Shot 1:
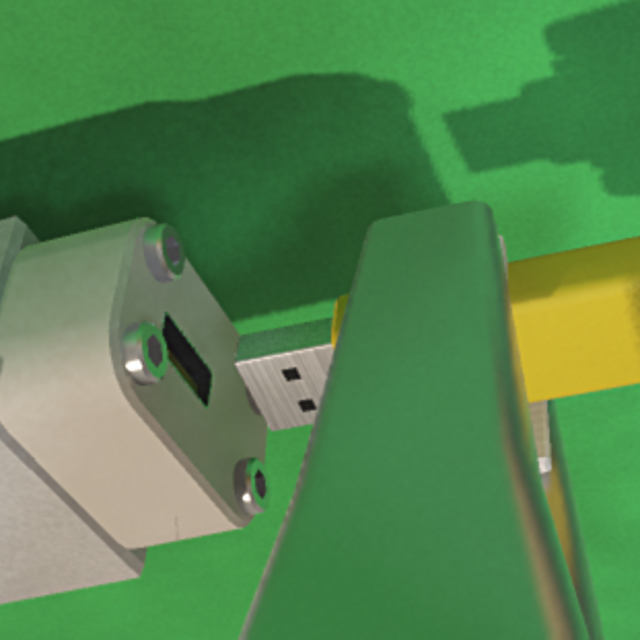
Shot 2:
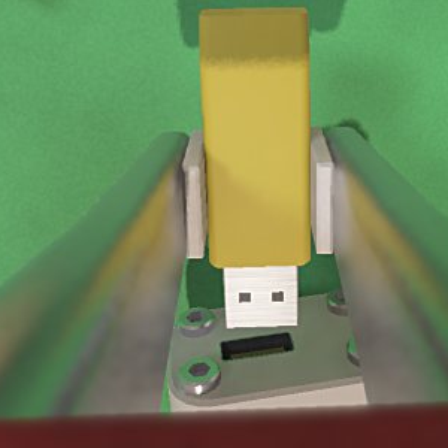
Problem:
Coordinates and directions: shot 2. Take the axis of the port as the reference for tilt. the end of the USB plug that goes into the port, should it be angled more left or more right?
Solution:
right

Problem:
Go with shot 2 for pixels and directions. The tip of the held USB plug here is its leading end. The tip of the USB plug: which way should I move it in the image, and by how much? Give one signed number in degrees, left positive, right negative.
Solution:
-2°

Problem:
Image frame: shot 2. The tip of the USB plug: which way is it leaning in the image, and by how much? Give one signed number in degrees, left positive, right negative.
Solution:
2°

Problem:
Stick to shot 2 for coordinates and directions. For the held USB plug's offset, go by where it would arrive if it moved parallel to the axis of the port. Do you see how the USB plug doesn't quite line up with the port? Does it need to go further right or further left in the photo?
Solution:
It needs to go further left.

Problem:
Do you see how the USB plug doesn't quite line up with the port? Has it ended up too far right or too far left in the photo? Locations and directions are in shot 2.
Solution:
It's ended up too far right.

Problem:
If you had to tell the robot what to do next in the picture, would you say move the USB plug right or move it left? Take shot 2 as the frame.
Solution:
I'd say move it left.

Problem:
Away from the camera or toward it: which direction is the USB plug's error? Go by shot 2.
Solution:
Toward the camera.

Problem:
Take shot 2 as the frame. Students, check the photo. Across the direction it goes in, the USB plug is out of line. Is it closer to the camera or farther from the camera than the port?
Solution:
Closer

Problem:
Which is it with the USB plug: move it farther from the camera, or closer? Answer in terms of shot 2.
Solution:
Move it farther from the camera, 4.9 mm.

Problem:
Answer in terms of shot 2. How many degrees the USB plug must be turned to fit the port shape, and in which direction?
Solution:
7° counterclockwise

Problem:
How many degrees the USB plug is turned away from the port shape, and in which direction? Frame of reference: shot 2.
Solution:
7° clockwise

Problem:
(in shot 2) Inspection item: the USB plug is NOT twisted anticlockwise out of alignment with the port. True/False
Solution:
True
